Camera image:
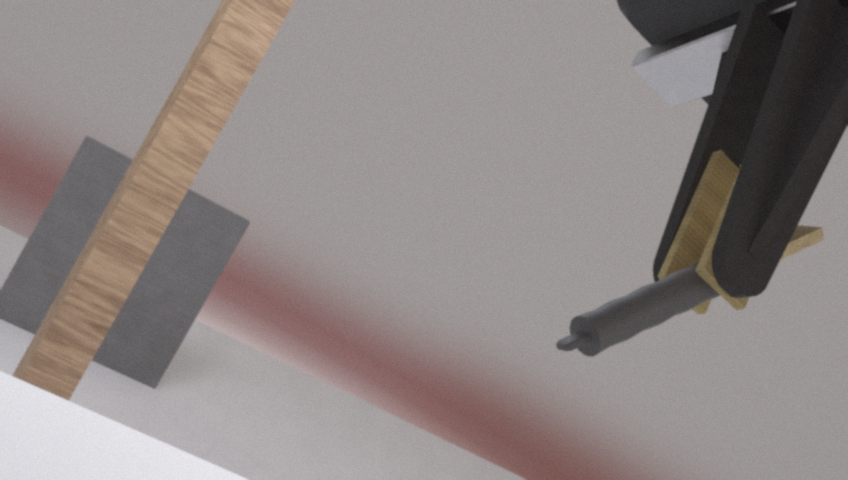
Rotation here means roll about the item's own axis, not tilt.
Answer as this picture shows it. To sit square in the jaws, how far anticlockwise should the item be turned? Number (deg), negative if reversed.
12
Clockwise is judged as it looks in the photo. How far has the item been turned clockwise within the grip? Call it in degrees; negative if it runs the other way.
12
